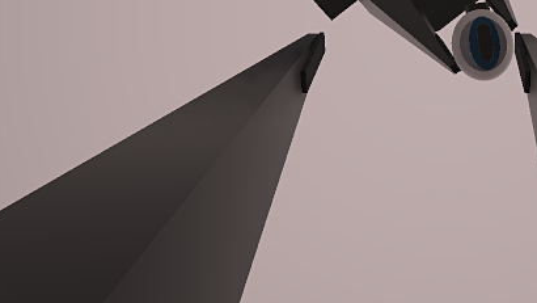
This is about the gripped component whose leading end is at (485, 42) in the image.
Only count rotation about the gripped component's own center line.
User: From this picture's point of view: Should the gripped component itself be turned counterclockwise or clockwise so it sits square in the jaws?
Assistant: Counterclockwise
